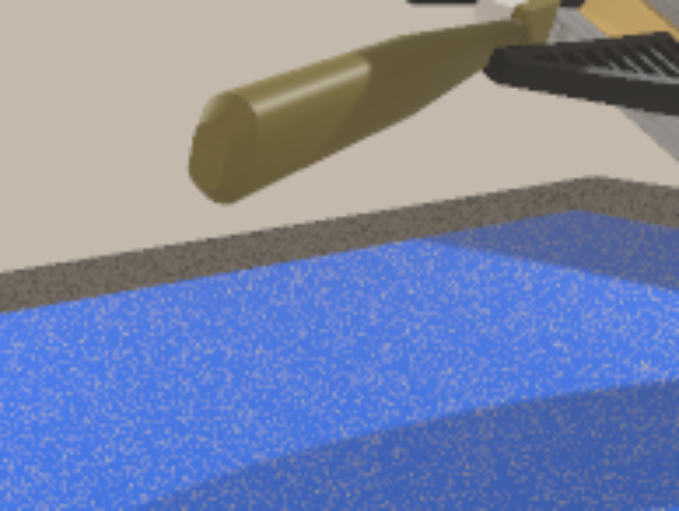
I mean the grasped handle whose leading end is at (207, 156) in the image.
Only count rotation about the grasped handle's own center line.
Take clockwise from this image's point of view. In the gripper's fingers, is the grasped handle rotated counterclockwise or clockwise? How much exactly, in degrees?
18° counterclockwise
